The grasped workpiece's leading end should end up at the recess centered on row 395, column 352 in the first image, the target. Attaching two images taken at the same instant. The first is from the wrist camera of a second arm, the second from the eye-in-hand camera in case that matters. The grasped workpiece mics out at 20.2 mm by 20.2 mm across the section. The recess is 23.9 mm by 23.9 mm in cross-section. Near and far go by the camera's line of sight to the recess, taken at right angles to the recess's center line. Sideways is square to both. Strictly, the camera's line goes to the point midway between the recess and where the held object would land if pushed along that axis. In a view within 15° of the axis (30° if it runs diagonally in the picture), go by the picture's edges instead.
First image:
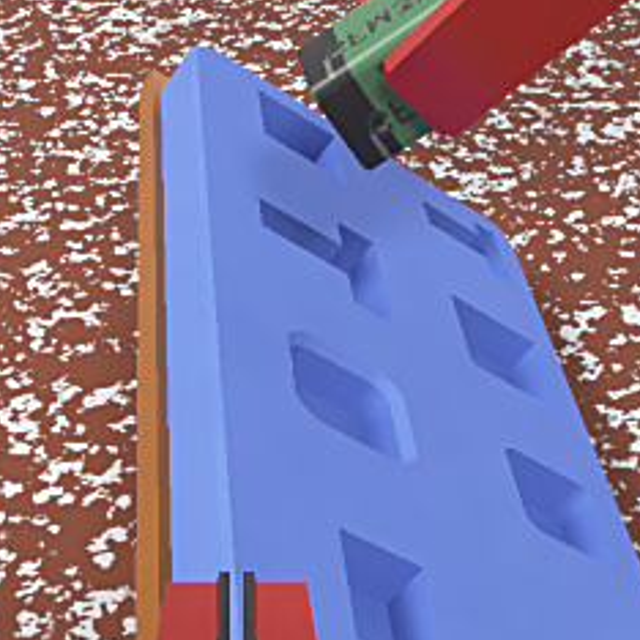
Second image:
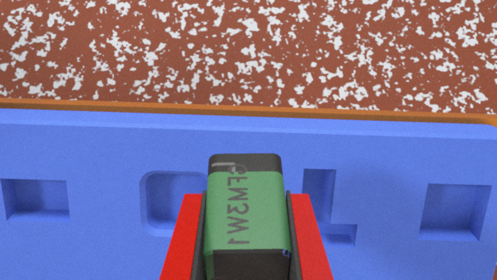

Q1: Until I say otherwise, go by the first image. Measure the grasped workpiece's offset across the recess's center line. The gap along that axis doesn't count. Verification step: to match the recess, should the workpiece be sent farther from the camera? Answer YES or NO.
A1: NO
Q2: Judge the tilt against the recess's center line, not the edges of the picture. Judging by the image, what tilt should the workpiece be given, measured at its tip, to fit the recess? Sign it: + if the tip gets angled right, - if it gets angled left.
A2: 18°
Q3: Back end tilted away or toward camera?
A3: away
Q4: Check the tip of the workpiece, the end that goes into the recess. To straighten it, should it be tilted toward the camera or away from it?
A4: Away from it
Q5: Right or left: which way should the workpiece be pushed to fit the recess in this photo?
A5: It should be pushed to the right.
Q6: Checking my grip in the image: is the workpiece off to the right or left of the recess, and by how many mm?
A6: Left, 35.8 mm
